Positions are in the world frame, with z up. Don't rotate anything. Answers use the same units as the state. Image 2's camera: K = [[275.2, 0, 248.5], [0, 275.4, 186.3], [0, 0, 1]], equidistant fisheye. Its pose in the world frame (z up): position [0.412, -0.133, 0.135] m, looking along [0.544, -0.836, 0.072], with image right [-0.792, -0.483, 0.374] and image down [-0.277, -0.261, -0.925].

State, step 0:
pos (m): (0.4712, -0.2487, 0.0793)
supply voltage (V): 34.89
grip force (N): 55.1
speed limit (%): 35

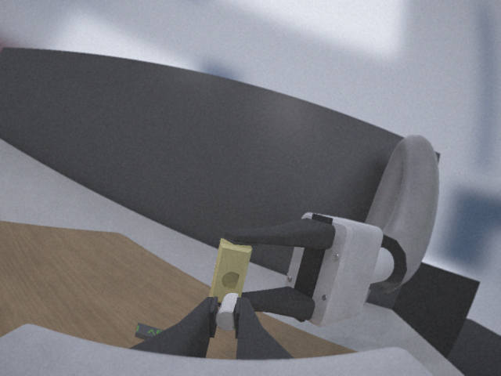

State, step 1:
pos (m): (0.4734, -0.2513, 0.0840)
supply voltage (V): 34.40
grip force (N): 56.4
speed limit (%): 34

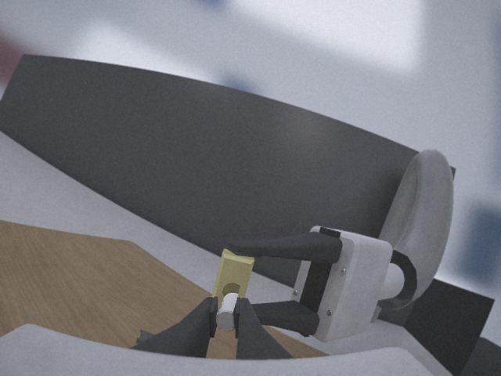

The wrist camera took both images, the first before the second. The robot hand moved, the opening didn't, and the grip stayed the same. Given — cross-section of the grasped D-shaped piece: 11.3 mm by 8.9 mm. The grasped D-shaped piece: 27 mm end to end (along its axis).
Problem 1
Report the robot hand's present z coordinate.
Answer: 0.0840
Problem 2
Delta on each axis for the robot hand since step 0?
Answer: (0.0022, -0.0026, 0.0047)
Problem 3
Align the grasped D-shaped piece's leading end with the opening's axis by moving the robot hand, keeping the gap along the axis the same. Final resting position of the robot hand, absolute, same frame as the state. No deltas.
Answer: (0.4747, -0.2504, 0.0855)
